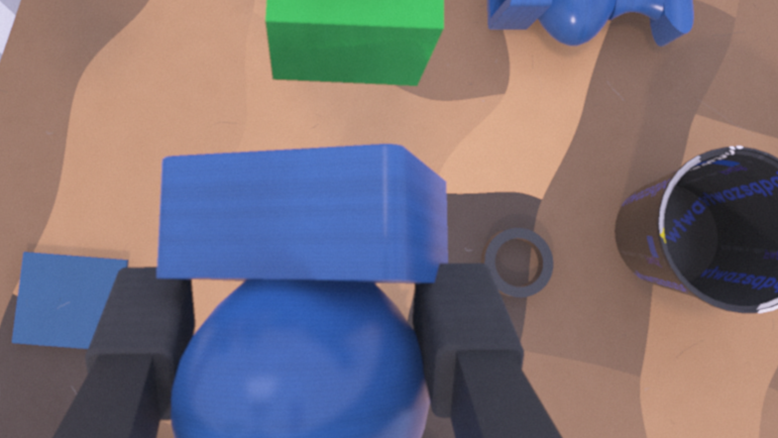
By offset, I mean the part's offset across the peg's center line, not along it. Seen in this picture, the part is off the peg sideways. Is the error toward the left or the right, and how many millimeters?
Toward the left, 4 mm
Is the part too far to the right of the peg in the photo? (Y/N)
N
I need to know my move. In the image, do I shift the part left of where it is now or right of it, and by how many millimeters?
Right of it, 4 mm
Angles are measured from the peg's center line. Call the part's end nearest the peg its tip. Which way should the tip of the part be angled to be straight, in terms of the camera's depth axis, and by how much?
Away from the camera, 3.1°
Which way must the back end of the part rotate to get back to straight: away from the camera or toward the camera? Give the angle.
Toward the camera, 3.1°
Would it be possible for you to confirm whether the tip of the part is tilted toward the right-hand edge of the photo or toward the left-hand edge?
It is tilted toward the left-hand edge.
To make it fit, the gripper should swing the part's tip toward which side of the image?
Right
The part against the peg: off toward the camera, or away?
away
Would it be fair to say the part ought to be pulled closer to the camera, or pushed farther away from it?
pulled
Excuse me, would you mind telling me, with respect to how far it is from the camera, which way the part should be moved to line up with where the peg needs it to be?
Nearer the camera
